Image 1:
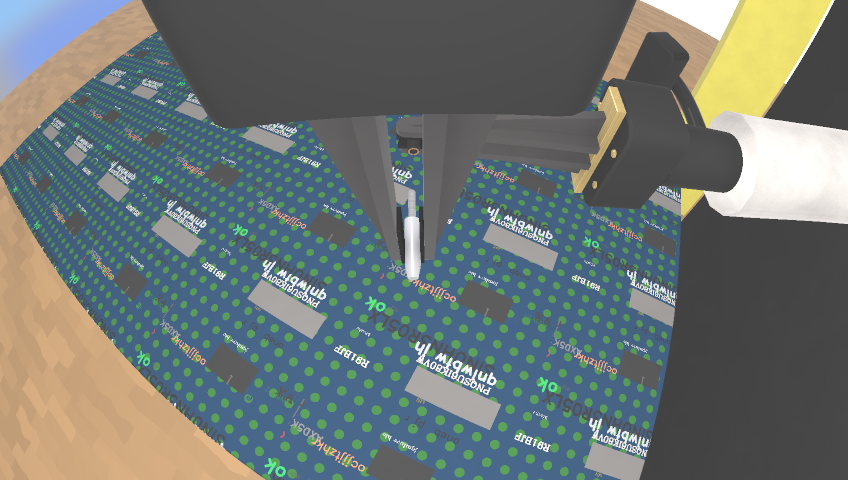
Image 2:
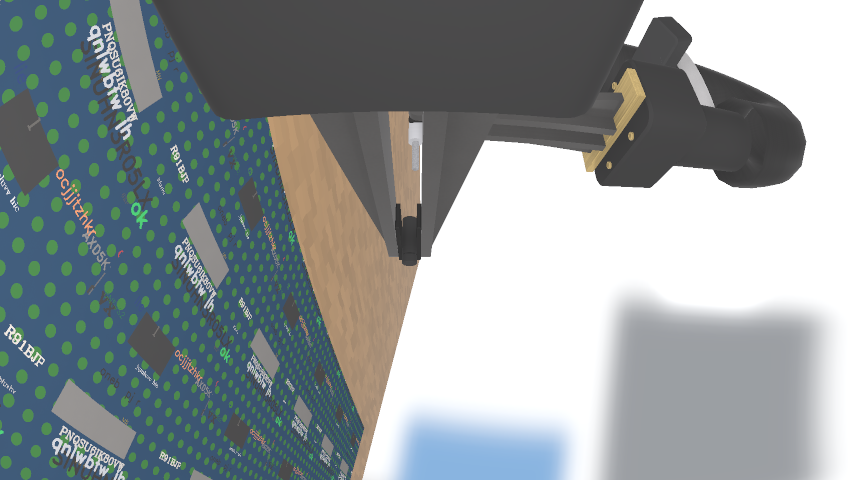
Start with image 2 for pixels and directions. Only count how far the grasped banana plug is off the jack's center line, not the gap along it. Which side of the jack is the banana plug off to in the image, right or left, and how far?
Right, 2.5 mm

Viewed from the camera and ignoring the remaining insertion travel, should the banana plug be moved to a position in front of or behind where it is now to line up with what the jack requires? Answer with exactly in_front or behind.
in_front
